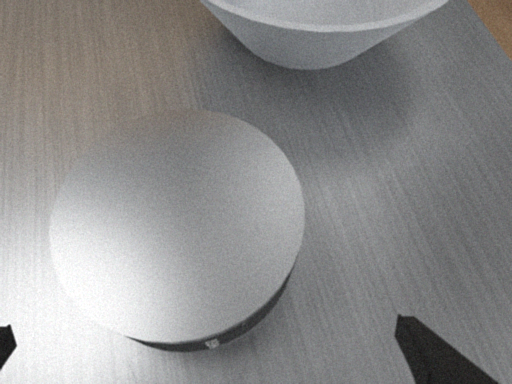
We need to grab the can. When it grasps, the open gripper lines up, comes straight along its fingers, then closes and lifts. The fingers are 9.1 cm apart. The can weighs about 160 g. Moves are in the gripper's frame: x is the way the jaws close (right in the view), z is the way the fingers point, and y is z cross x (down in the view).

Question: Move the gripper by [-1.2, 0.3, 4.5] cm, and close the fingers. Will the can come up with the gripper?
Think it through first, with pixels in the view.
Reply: Open fingertips: [51, 247] and [314, 241]
Their height above the table: 2.6 cm
Way in: clear.
The fingers overlap it by 1.8 cm from their tips.
Width at the pads: 8.2 cm
Once gripped, the pads press on it about 10° from head-on.
Weight: about 160 g
Center of mass: [186, 227]
The pads can hold that.
Answer: Yes.
